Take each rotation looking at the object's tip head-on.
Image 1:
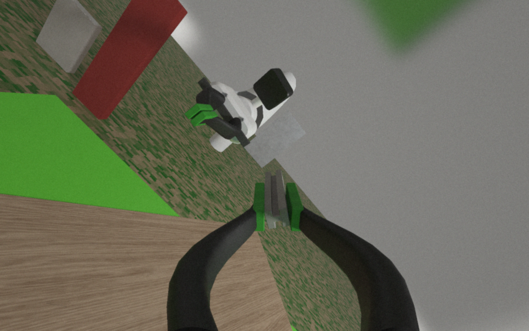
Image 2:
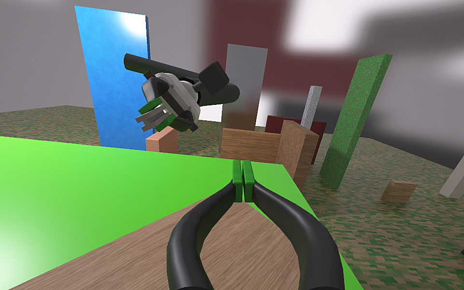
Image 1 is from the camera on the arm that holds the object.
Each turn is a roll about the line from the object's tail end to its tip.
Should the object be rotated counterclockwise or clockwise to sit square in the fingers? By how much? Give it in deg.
counterclockwise, 13 degrees
